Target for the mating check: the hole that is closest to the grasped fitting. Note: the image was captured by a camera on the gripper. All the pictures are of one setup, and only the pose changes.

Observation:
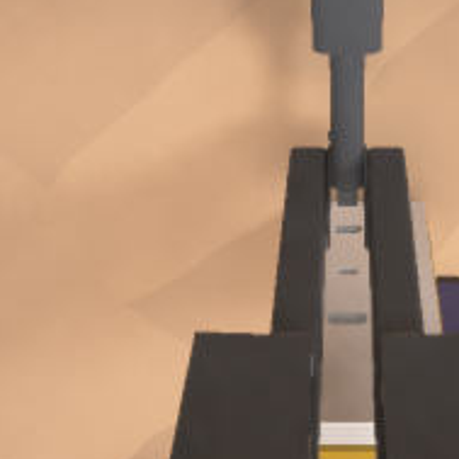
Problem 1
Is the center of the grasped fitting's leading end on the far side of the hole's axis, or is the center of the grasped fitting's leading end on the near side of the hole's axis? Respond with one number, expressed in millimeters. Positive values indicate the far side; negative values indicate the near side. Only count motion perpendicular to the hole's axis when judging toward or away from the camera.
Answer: 0.0

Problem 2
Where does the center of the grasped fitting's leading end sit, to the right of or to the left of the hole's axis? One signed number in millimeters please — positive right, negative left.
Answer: 0.0

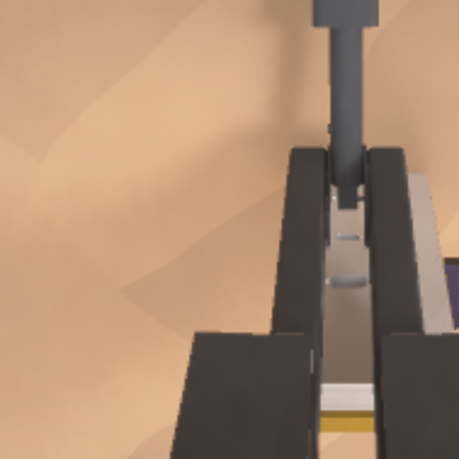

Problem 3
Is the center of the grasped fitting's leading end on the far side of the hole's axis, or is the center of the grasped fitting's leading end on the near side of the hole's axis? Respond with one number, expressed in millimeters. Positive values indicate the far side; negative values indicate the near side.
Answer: -2.2

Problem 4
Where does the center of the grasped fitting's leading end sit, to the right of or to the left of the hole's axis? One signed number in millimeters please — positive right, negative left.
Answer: -0.1

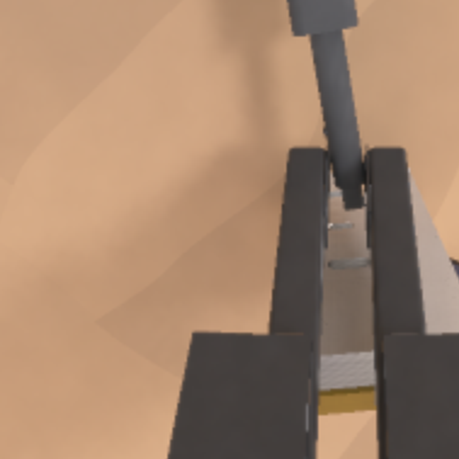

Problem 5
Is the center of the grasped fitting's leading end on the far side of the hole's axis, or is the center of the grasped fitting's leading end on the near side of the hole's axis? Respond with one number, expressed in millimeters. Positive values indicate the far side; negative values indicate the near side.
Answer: -1.1

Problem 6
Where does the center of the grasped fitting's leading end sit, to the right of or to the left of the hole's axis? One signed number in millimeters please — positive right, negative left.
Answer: 3.1

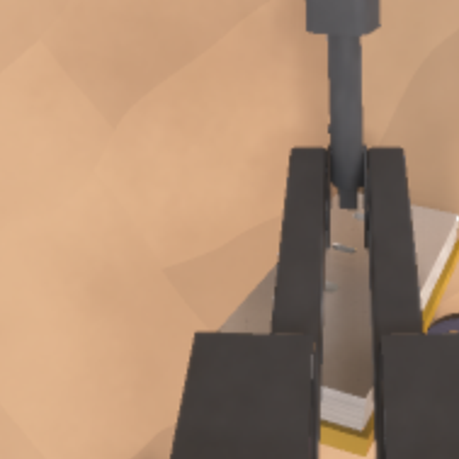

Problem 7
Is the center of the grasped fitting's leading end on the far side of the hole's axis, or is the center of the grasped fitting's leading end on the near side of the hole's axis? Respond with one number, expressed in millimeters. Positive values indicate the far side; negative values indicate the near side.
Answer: 1.3

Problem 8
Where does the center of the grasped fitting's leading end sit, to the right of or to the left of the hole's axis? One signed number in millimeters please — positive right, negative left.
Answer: 0.3

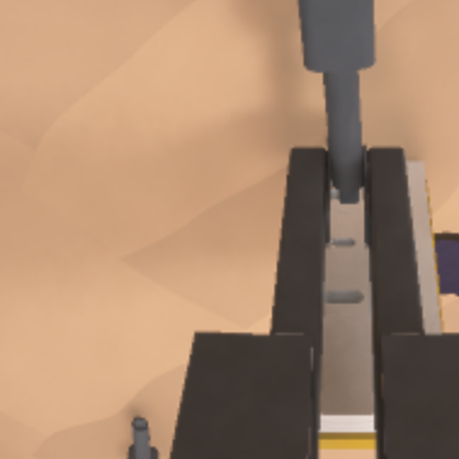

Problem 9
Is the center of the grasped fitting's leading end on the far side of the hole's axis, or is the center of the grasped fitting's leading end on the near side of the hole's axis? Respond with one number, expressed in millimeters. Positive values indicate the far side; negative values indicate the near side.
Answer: 3.8

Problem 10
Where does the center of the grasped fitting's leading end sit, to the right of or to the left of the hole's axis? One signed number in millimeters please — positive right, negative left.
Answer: 1.5

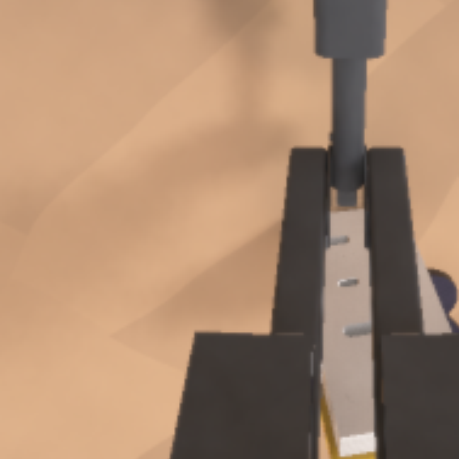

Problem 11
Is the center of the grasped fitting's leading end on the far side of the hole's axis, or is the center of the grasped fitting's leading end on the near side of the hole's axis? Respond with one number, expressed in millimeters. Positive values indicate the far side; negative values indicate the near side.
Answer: -2.3

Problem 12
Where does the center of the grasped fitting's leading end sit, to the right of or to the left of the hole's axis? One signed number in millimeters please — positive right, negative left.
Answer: -0.7
